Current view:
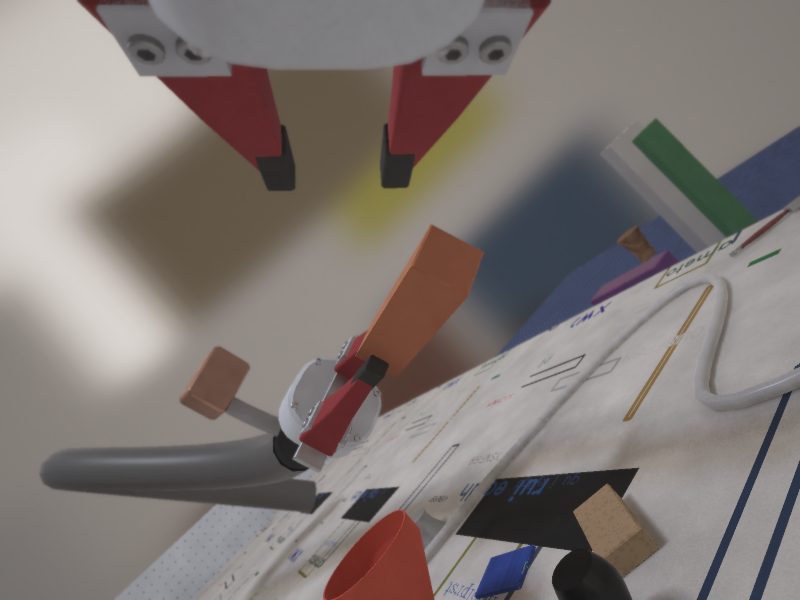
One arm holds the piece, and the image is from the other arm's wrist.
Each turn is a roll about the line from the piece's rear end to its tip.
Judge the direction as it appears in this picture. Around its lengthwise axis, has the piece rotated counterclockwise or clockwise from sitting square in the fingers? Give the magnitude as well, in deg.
0°

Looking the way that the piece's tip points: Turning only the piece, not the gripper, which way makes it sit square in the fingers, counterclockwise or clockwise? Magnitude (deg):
0°
